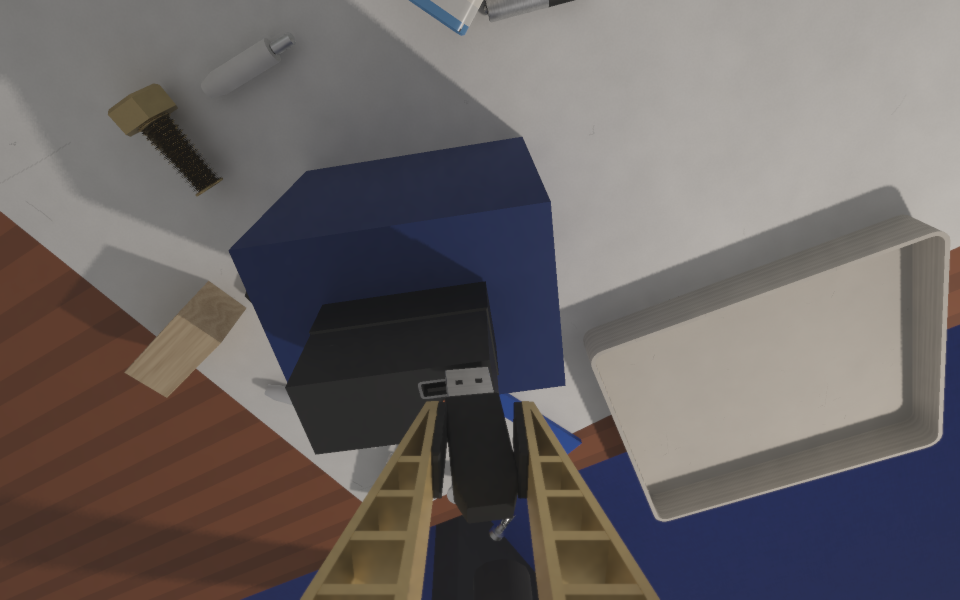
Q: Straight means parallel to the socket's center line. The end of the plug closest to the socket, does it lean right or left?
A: It leans left.
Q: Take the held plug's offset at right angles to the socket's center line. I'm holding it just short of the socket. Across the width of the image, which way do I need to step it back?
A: To the left.
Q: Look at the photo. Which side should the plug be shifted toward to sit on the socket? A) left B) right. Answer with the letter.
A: A
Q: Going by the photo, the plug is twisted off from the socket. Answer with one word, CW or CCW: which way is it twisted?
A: CW
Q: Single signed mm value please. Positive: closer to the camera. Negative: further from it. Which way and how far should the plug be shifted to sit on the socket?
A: -6.6
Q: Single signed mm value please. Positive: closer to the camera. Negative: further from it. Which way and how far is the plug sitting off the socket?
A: 6.6
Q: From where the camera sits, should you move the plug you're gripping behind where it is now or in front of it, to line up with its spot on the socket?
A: Behind
